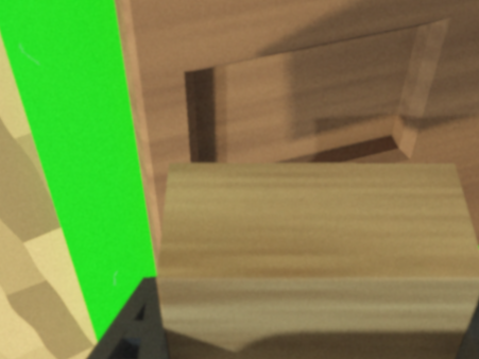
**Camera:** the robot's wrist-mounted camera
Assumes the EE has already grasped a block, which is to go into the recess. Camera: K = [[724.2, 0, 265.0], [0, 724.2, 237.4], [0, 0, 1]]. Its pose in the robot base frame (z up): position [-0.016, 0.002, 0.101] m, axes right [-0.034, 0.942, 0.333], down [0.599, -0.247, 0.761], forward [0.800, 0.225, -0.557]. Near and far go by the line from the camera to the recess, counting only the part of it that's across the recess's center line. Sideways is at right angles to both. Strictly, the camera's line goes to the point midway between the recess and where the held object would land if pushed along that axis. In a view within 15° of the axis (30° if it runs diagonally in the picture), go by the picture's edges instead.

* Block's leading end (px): (306, 231)
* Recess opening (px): (313, 121)
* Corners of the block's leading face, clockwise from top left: (169, 161), (454, 162), (419, 289), (183, 289)
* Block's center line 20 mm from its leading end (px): (314, 334)
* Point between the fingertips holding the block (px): (310, 294)
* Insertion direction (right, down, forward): [-0.33, -0.76, 0.56]
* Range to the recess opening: 13.5 cm
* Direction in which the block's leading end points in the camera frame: [-0.02, -0.74, 0.67]
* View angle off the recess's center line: 50 degrees
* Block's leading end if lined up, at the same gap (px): (366, 218)
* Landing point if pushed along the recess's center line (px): (258, 131)
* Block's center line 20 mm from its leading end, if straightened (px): (356, 335)
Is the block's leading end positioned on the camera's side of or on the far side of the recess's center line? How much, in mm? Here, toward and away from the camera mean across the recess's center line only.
Camera's side, 4.8 mm
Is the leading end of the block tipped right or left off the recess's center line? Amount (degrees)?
Right, 15 degrees
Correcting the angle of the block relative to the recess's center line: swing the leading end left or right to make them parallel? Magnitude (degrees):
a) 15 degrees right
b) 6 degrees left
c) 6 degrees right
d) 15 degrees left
d
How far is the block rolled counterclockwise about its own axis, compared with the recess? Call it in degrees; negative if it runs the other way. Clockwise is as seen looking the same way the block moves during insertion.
0
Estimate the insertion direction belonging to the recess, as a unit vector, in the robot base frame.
[0.00, 0.00, -1.00]
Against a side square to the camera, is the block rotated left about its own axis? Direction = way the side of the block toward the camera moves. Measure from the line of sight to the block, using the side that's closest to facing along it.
No
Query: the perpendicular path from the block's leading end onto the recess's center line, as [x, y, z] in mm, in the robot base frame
[0.8, 10.8, 0.0]
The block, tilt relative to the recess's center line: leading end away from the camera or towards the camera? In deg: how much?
Away, 13 degrees
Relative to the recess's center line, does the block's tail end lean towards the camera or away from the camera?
Towards
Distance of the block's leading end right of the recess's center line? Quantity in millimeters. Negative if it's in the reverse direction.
-9.6
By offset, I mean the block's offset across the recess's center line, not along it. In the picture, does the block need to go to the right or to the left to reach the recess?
It needs to go to the right.
